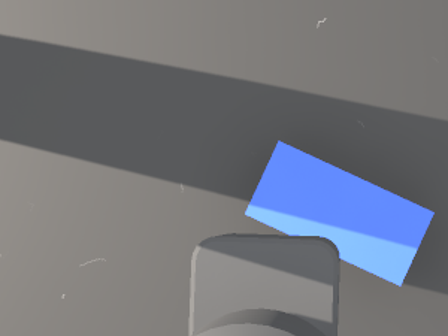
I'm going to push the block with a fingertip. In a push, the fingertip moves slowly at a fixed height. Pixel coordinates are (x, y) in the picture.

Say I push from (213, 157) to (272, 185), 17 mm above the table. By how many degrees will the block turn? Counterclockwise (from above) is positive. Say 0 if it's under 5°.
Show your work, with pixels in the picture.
In the picture, it goes mostly right.
The center of mass is at (339, 213).
The push's line passes through the center of mass.
Pushing right, through the center of mass, slides it with almost no turn.
Answer: 0
